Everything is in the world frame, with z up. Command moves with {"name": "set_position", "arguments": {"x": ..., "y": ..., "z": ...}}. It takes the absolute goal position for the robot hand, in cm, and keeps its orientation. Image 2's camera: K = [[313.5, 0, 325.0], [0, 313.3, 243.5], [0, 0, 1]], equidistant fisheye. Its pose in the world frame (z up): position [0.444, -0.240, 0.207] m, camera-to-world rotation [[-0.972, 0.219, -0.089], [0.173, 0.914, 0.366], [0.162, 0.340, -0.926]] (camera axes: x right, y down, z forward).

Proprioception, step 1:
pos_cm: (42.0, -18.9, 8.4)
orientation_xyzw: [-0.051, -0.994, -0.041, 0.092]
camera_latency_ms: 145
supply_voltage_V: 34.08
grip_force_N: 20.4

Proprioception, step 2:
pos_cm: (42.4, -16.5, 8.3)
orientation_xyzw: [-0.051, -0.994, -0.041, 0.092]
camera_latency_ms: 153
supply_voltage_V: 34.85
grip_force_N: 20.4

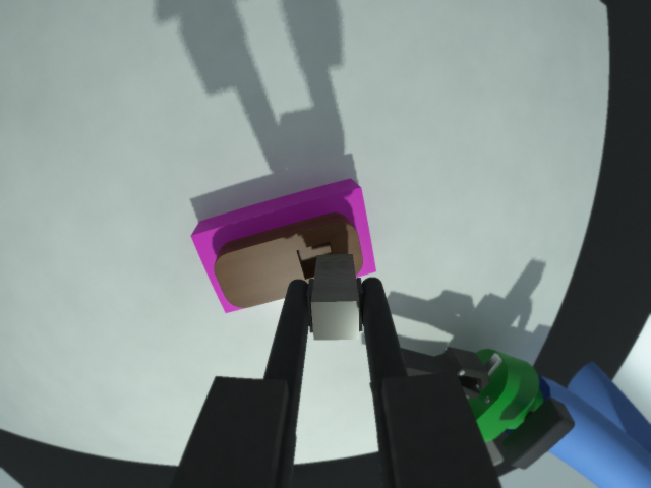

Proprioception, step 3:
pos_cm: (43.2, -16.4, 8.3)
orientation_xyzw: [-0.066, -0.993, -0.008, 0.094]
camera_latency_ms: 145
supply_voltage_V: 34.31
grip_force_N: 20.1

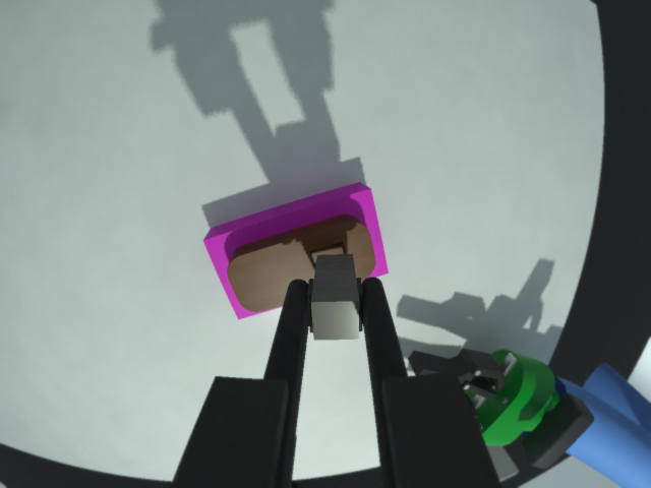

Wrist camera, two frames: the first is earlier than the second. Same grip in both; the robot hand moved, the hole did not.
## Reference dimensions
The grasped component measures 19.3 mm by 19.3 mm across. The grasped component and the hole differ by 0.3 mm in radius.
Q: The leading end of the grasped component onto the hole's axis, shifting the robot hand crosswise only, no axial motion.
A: {"name": "set_position", "arguments": {"x": 43.3, "y": -16.5, "z": 8.3}}

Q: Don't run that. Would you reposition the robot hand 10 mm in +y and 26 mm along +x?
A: {"name": "set_position", "arguments": {"x": 45.8, "y": -15.4, "z": 8.3}}

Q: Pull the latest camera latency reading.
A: 145 ms
